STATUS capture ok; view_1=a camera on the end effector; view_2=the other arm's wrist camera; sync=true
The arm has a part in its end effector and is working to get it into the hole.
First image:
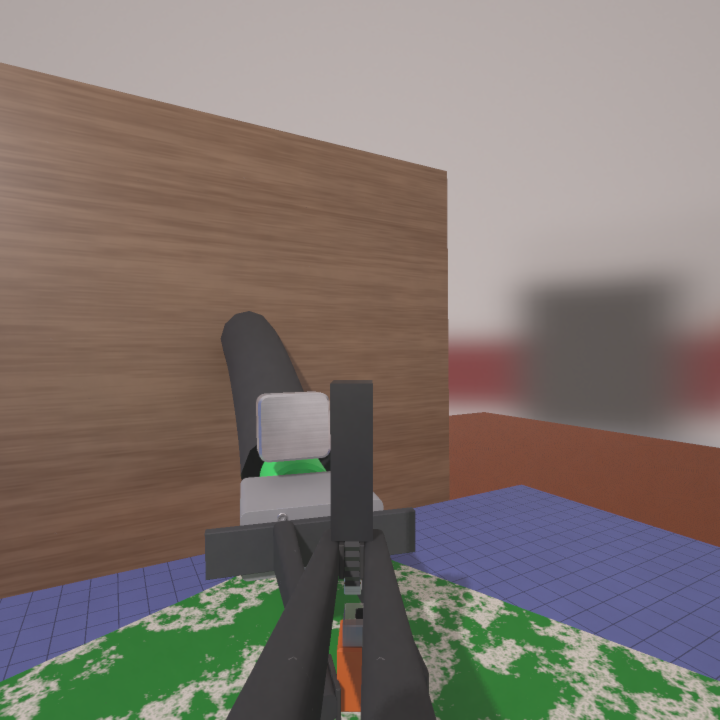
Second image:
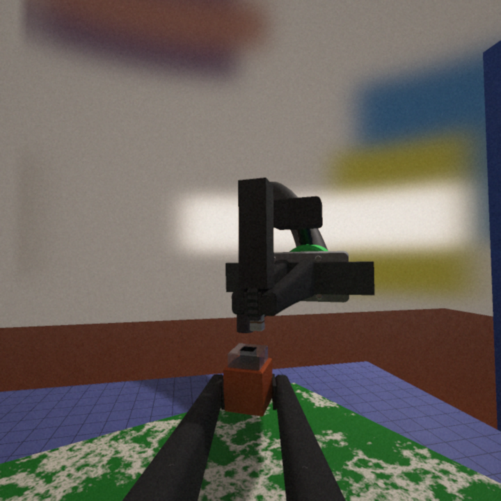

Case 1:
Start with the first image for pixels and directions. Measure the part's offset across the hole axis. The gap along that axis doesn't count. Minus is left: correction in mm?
3.8 mm
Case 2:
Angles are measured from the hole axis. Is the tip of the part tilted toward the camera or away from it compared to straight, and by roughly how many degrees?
Away from the camera, 4.1°
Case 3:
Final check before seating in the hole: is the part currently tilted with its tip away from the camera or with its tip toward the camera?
It is tilted with its tip 4.1° away from the camera.
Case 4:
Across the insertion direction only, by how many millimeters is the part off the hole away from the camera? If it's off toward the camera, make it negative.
-1.6 mm
